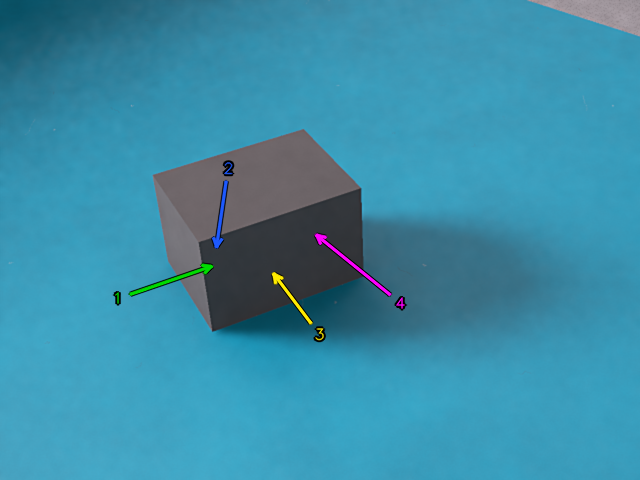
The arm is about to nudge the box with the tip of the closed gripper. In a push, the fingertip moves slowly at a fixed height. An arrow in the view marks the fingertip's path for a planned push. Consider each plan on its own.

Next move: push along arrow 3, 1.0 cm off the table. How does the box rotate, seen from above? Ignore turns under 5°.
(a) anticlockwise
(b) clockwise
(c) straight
c

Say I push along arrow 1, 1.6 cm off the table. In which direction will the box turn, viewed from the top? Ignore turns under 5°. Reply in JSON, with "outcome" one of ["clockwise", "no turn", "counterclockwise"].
{"outcome": "no turn"}

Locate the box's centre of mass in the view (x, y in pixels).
(259, 226)
